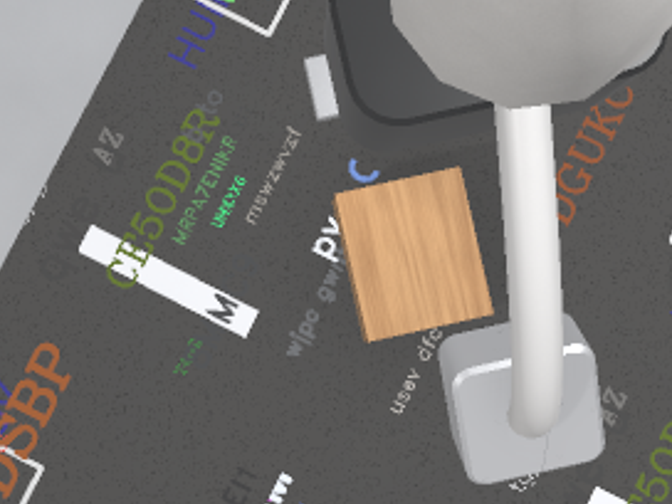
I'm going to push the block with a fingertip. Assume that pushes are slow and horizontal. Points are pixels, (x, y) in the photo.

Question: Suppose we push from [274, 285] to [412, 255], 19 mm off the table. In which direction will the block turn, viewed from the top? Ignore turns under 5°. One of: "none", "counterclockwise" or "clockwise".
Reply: none
